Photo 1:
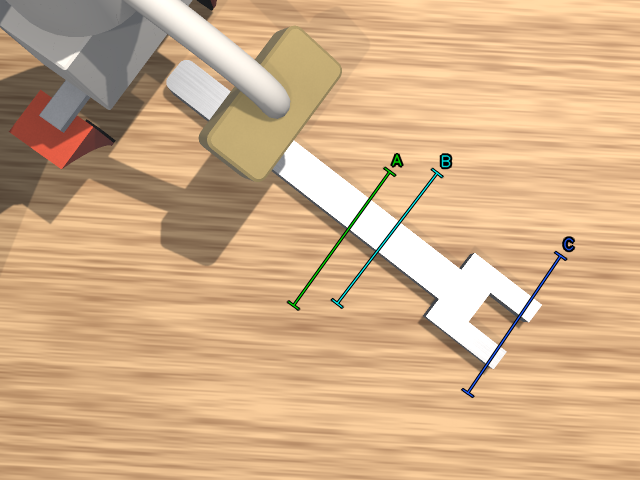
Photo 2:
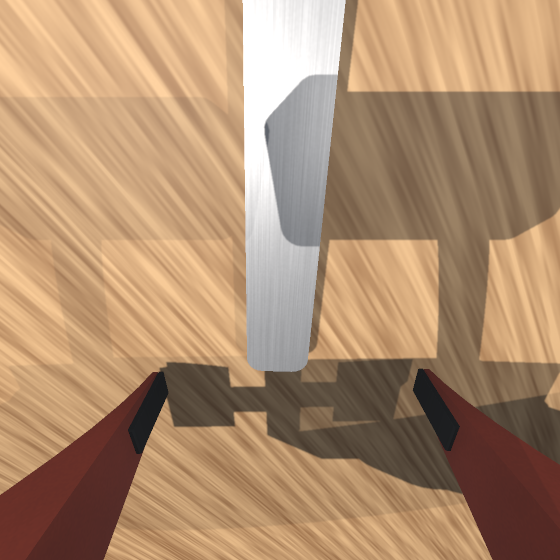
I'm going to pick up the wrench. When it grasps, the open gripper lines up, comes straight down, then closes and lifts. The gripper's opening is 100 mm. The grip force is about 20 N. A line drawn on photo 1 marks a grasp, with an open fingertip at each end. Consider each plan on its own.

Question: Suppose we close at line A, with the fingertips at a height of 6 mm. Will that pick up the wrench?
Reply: Yes.

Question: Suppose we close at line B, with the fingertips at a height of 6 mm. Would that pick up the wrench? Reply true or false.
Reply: true

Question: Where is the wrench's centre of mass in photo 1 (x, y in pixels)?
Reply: (358, 215)
